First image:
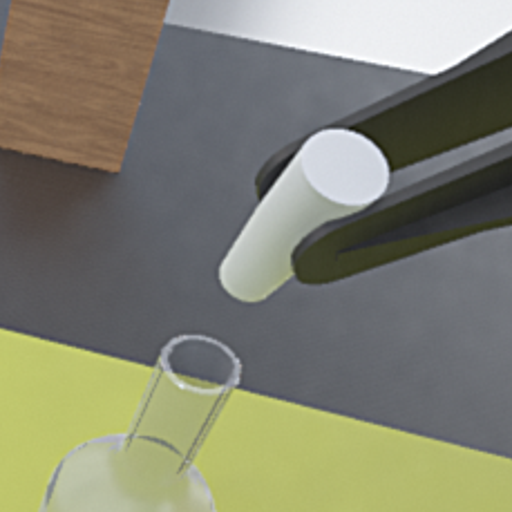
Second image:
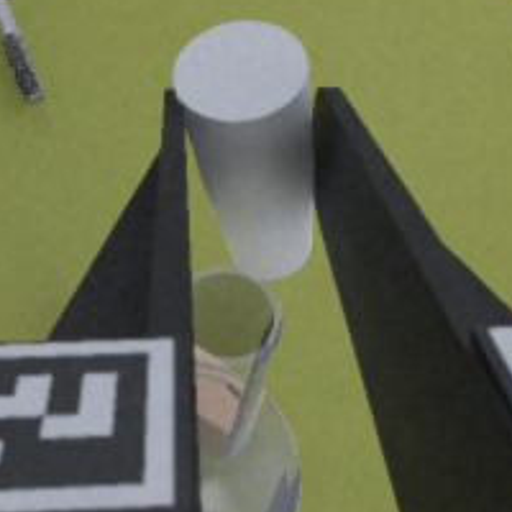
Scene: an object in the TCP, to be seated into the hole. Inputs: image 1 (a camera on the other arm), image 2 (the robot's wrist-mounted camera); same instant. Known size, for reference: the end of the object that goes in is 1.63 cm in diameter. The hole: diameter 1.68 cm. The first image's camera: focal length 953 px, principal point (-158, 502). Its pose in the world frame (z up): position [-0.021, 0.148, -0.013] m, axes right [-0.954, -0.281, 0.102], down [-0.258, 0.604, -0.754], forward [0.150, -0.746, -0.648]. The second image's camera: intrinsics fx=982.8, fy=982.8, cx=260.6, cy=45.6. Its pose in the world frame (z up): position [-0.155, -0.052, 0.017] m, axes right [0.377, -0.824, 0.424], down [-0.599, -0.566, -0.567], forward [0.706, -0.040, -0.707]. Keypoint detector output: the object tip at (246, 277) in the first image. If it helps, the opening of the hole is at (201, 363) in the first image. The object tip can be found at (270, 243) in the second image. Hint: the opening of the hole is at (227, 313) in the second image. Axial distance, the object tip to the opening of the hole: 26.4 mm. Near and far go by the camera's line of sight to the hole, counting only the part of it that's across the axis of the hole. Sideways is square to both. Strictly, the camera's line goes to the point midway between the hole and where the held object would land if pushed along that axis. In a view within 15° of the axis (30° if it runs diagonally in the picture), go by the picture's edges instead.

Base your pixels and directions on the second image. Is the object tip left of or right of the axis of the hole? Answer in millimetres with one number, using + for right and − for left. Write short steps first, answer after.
Leading end at (270, 243), hole at (227, 313)
Gap along the axis ≈ 26.4 mm
Pushed straight in, it lands at (245, 330)
Its miss has a component of 21.7 px right
Scale that way ≈ 5.7 px/mm
Offset = 21.7 / 5.7 = 3.8 mm
=> 3.8
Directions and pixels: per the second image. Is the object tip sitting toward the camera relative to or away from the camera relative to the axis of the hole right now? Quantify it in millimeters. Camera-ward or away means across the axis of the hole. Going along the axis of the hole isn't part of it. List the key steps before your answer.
The second image: leading end at (270, 243), hole at (227, 313)
The first image: leading end at (246, 277), hole at (201, 363)
Let g be the gap along the axis, d the offset away from the second image's camera, and s the offset to the right in the second image
s ≈ 3.8 mm
In the second image it looks 11.9 mm out along the axis: 0.52 g + 0.85 d - 0.02 s = 11.9
In the first image it looks 21.8 mm out along the axis: 0.71 g - 0.27 d + 0.65 s = 21.8
Solving: g = 26.4 mm, d = -2.1 mm
=> Toward, 2.1 mm
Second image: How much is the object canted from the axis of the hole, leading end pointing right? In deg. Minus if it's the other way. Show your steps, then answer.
Leading end at (270, 243)
30 mm back along its center line: (249, 121)
If it were straight, that would be at (307, 117)
The difference has a component of 55.1 px left
At about 7.42 px/mm, that's 55.1 / 7.42 = 7.4 mm
Its rear end leans asin(7.4 / 30) = 14° that way, so its leading end points right
=> 14
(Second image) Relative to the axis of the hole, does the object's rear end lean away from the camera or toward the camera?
Toward
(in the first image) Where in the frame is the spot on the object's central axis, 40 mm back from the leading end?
(343, 168)
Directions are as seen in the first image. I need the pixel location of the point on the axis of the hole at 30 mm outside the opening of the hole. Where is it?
(244, 276)
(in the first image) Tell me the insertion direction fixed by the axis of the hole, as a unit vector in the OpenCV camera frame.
[-0.01, 0.54, 0.84]
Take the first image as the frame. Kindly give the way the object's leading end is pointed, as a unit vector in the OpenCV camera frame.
[-0.07, 0.31, 0.95]
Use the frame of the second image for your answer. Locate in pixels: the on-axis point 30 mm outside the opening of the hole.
(254, 213)
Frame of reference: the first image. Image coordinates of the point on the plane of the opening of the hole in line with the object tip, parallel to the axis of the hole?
(208, 353)
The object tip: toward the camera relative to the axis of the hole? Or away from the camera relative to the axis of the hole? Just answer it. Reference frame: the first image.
Away
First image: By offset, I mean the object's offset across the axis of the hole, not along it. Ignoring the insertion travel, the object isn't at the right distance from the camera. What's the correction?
Bring it closer to the camera.
